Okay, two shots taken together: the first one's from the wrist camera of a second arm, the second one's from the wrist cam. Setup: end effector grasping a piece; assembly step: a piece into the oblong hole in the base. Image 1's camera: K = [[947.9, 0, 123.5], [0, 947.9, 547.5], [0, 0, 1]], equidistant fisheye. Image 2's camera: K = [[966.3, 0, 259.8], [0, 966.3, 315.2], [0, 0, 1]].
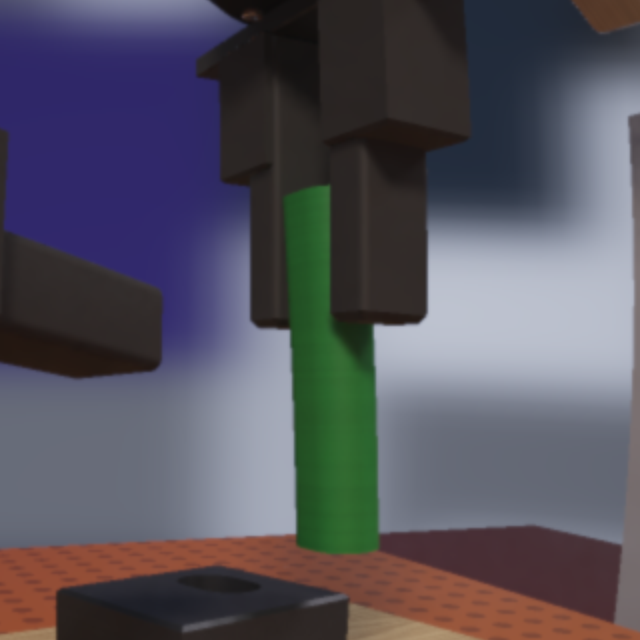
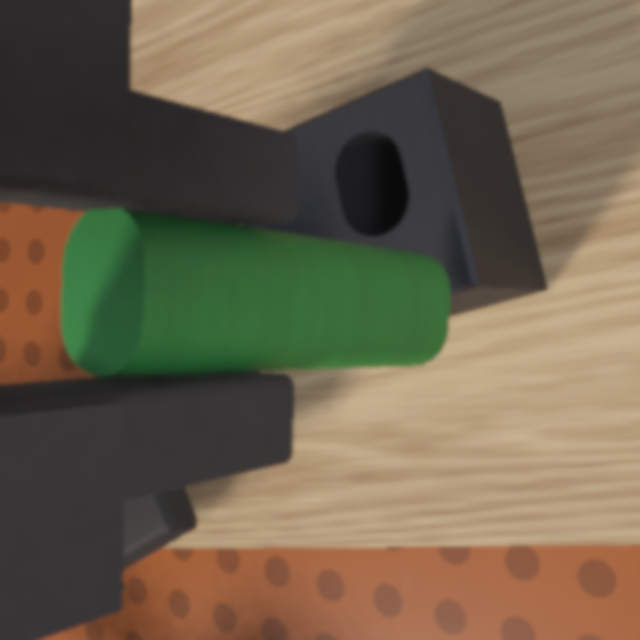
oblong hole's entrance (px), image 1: (218, 583)
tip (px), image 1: (336, 546)
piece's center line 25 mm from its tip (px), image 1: (334, 434)
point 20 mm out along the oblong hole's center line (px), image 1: (220, 501)
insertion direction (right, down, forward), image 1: [-0.01, 0.98, 0.17]
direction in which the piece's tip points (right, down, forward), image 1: [0.05, 0.99, 0.16]
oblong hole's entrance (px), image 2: (371, 183)
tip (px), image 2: (413, 309)
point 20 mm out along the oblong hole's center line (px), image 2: (320, 172)
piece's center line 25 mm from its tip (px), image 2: (339, 305)
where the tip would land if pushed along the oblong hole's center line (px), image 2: (441, 309)
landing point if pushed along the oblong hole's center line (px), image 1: (334, 600)

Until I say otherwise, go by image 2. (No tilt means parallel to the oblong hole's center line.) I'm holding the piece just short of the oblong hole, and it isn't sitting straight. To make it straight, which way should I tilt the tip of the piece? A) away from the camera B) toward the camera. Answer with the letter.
A

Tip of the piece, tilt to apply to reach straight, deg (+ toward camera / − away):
-3°

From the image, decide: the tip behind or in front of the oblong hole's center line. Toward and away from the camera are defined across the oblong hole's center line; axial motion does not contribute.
in front

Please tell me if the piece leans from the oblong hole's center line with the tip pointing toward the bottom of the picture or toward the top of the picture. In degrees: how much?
1 degree down

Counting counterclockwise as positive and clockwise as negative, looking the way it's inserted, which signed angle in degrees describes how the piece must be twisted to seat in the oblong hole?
16°

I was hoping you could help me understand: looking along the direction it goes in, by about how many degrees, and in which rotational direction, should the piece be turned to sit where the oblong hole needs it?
16° counterclockwise
